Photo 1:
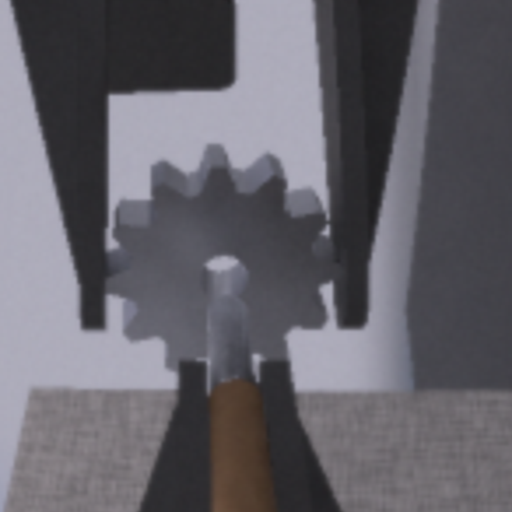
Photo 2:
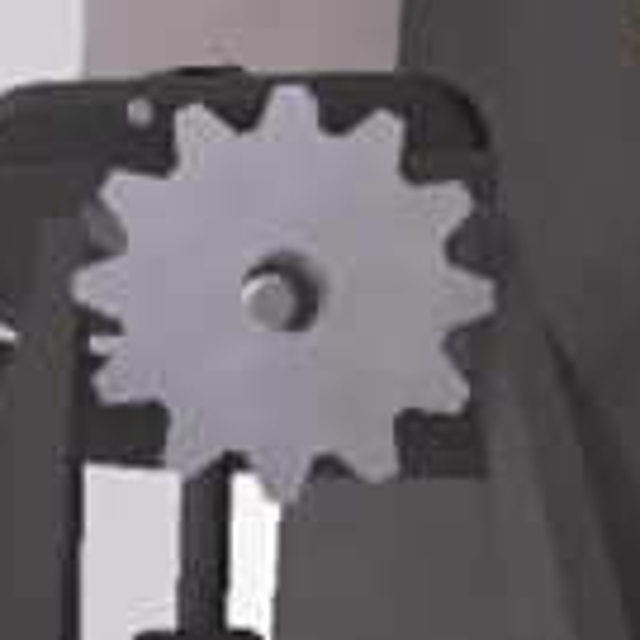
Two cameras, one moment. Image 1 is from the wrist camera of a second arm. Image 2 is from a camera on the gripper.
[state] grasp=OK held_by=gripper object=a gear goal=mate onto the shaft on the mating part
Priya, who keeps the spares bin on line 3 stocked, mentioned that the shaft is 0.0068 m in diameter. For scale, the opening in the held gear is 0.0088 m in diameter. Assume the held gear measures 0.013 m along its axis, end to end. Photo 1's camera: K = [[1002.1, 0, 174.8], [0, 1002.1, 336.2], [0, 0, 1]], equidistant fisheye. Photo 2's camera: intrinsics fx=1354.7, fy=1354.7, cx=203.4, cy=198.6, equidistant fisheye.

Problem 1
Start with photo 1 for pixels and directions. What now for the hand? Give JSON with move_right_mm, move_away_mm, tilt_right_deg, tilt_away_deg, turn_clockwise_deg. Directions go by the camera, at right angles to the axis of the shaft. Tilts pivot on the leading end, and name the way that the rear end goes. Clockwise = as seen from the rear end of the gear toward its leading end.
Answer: {"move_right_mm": 0.0, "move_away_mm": 0.0, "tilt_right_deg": 1, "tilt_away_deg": -1, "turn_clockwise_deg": 0}
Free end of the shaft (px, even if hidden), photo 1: (226, 310)
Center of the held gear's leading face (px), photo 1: (223, 278)
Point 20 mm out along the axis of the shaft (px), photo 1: (221, 258)
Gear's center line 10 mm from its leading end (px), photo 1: (220, 255)
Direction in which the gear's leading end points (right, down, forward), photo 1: [0.02, 0.48, -0.87]
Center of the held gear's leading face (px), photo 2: (278, 300)
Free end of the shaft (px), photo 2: (271, 303)
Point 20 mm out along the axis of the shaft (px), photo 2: (284, 297)
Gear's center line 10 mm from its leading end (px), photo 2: (284, 293)
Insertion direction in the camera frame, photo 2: [-0.02, 0.11, 0.99]
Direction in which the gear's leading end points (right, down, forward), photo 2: [0.00, 0.14, 0.99]
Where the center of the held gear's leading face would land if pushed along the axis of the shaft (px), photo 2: (271, 303)
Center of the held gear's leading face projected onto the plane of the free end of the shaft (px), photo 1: (226, 310)
